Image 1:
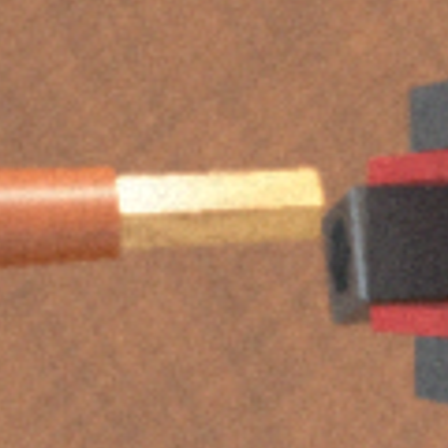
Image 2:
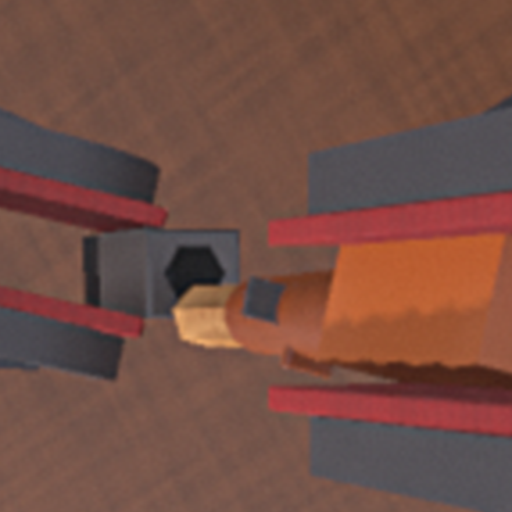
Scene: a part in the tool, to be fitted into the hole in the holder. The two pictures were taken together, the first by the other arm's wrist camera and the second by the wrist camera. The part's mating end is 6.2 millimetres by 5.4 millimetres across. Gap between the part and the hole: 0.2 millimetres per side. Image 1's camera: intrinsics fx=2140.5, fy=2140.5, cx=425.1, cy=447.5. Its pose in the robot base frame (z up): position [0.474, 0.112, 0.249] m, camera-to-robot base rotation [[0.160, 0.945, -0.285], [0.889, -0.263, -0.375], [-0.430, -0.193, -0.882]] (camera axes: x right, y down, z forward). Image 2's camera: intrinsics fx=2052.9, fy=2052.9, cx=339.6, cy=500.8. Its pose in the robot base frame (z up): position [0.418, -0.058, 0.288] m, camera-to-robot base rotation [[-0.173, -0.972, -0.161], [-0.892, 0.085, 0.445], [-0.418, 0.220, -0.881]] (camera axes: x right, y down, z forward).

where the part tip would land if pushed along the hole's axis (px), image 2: (195,316)
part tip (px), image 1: (314,204)
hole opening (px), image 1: (339,256)
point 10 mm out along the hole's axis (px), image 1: (216,262)

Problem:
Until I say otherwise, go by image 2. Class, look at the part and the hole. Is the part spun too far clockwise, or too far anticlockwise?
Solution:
clockwise

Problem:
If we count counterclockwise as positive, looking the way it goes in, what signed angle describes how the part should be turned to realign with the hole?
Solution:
14°
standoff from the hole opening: 1.6 mm
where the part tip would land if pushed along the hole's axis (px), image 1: (334,203)
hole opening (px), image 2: (194,273)

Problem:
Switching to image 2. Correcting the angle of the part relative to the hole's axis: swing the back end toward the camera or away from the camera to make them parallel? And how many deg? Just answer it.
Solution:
toward, 2°

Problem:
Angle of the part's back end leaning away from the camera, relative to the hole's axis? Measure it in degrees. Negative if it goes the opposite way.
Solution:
2
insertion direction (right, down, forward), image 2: [-0.39, -0.08, 0.92]
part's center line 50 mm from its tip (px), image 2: (429,315)
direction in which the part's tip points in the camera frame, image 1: [0.96, -0.08, 0.27]
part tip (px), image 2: (200,316)
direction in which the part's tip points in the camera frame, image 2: [-0.43, -0.08, 0.90]

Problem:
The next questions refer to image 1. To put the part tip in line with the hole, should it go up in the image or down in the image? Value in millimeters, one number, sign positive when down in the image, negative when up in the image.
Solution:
4.2
